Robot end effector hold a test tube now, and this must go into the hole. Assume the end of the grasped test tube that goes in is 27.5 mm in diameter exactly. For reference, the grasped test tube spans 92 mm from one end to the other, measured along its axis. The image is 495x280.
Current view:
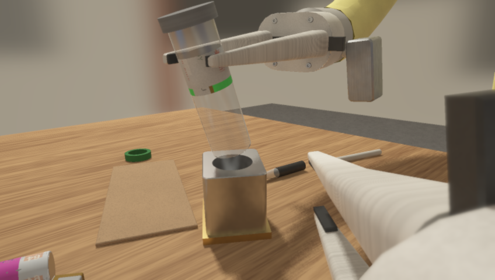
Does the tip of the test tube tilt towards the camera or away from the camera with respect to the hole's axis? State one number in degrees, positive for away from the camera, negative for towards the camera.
6.9
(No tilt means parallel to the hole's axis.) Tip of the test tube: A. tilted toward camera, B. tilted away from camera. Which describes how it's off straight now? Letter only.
B
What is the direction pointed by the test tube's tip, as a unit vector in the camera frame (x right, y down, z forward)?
[0.26, 0.86, 0.44]
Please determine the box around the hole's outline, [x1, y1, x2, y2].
[212, 154, 252, 170]
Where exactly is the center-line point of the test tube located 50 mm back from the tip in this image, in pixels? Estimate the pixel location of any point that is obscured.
(209, 79)
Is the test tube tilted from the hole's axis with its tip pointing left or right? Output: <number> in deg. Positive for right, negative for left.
14.8
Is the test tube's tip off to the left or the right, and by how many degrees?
The right, 14.8°
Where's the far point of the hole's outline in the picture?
(232, 154)
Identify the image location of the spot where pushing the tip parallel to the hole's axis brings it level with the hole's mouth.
(232, 161)
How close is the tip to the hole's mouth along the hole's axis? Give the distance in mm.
10.1 mm
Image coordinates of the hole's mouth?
(232, 161)
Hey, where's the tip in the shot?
(232, 148)
